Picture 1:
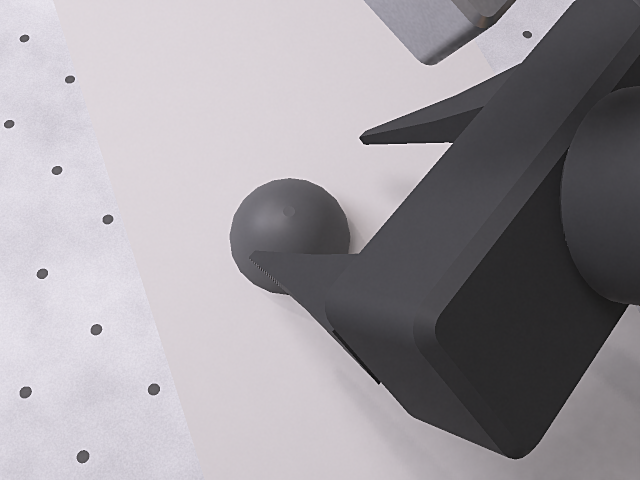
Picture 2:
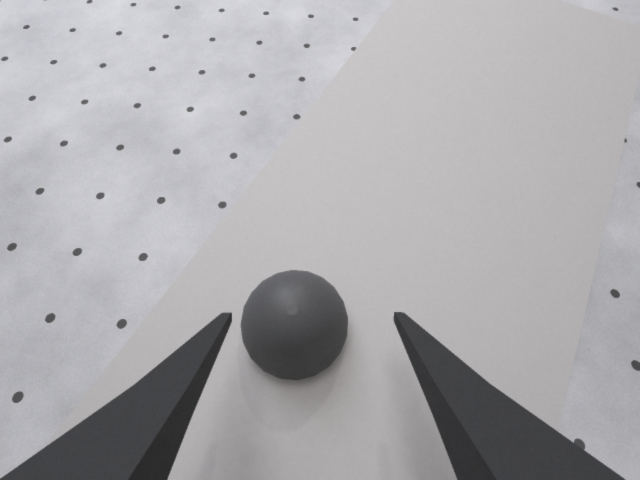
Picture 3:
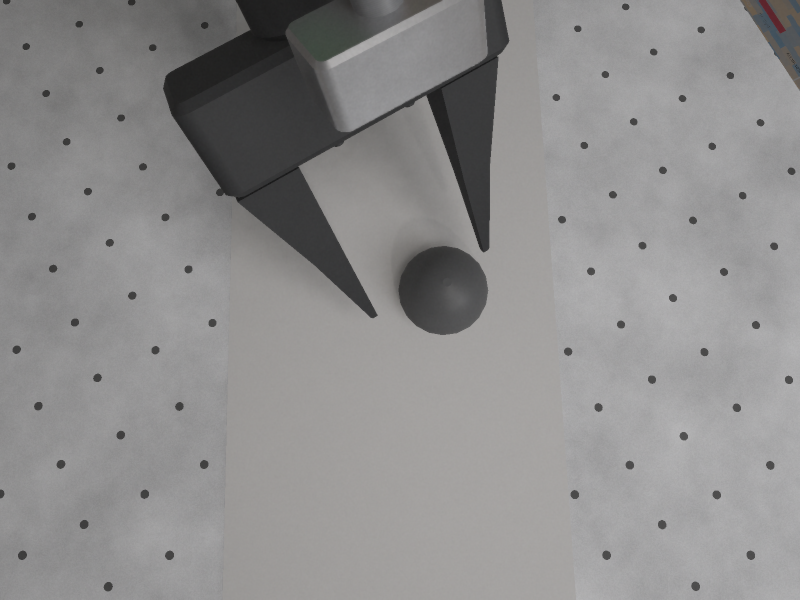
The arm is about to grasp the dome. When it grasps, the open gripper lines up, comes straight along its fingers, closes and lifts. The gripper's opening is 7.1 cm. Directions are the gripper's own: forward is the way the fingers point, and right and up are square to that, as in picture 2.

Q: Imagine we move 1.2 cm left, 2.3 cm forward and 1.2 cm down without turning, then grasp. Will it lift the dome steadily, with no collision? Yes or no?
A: Yes
